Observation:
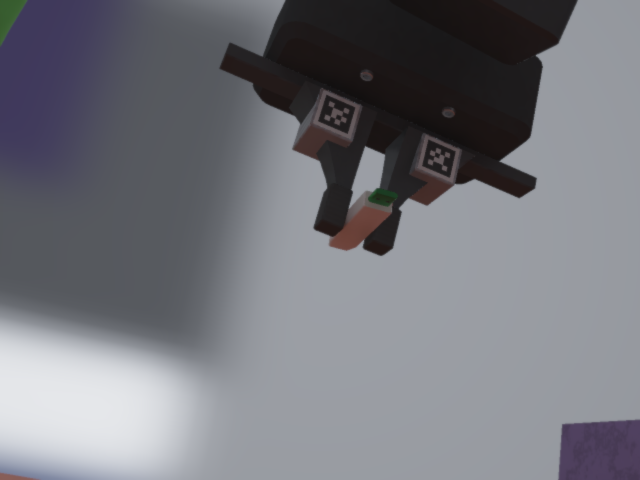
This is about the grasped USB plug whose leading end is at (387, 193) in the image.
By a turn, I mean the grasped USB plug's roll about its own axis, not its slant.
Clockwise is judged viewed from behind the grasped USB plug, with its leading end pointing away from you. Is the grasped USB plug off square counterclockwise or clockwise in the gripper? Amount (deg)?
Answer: clockwise, 7°
